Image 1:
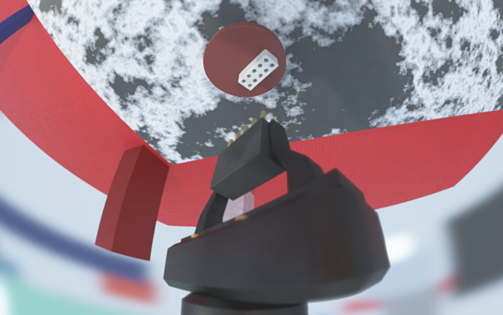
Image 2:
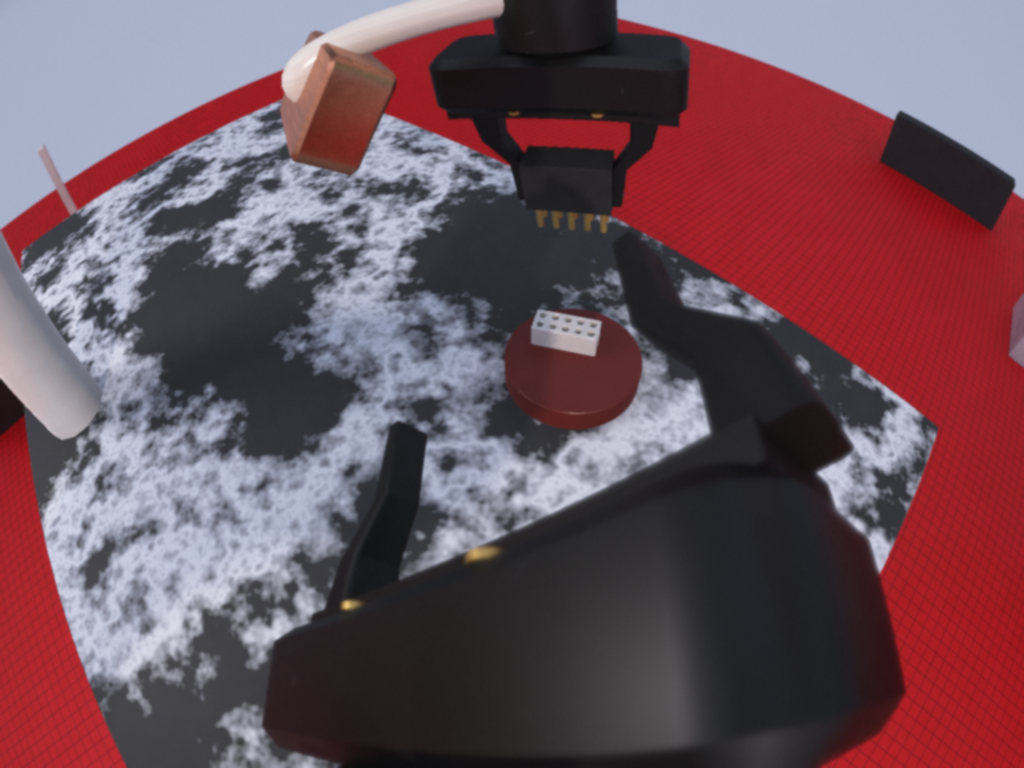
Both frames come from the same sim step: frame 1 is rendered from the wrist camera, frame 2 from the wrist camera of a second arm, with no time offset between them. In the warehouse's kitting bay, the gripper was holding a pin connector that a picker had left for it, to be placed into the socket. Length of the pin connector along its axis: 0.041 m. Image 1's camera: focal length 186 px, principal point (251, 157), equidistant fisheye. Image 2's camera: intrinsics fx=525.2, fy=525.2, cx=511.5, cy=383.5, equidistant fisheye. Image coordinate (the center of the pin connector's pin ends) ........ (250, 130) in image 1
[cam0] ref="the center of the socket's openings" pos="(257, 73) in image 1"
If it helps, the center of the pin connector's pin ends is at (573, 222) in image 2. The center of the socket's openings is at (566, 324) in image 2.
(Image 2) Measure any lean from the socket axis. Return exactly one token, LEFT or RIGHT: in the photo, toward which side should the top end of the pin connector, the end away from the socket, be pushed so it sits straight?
RIGHT

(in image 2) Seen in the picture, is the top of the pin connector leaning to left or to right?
left

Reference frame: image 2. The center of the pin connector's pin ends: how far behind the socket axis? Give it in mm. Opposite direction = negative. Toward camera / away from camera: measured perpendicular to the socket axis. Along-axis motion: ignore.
-5

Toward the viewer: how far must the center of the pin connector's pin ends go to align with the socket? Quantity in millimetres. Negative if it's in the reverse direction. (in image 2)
-5

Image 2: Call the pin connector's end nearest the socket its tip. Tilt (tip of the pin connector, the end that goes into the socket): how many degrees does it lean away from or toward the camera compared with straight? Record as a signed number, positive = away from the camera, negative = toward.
7.8°

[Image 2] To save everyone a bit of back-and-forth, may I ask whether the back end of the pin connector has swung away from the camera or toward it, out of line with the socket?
Toward

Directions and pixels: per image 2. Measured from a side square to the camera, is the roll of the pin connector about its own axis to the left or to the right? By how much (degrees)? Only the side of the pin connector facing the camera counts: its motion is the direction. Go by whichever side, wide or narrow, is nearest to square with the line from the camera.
left, 14.4 degrees
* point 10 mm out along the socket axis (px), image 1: (257, 79)
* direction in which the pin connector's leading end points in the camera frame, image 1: [0.08, -0.72, 0.69]
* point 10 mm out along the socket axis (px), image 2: (567, 312)
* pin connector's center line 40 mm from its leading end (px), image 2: (567, 158)
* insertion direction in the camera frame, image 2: [0.03, 0.62, 0.79]
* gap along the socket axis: 79 mm
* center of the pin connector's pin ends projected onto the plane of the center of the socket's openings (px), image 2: (566, 329)
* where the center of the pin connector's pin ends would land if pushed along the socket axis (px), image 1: (253, 71)

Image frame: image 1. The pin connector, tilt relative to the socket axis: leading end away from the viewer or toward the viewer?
away

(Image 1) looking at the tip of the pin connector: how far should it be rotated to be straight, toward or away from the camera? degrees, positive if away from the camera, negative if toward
-9.7°
